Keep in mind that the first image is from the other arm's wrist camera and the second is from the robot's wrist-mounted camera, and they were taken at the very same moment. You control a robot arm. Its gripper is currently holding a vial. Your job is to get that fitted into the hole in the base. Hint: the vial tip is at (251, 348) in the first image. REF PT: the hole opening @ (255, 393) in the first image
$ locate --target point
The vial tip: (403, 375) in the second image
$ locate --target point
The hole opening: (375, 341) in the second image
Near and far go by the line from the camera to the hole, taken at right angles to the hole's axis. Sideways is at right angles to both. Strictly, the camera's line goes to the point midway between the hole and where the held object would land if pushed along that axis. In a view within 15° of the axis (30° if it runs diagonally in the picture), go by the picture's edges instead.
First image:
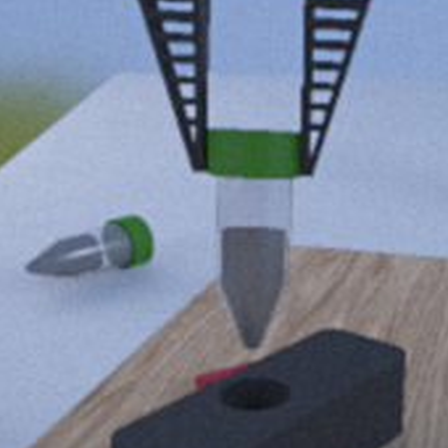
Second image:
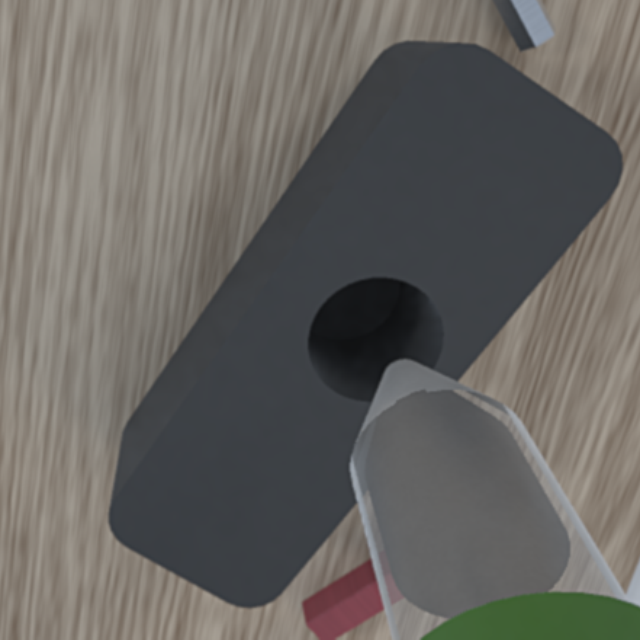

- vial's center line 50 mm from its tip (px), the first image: (254, 202)
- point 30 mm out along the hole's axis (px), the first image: (253, 313)
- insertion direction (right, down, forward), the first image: [-0.03, 0.94, 0.34]
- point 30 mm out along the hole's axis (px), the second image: (418, 414)
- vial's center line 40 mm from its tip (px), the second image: (477, 556)
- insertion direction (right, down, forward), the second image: [0.04, -0.31, 0.95]
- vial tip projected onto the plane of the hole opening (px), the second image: (379, 336)
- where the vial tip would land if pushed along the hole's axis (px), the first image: (252, 395)

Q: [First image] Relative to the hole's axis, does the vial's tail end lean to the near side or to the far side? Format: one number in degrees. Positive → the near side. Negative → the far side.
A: -9

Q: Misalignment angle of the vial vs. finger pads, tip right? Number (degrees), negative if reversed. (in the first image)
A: 0

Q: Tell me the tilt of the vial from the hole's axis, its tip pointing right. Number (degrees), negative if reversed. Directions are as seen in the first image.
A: -2

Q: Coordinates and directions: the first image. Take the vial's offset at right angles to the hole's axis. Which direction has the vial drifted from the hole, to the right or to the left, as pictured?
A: It has drifted to the left.

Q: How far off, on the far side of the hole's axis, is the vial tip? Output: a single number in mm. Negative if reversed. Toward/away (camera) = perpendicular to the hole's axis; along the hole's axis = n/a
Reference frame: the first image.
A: -1
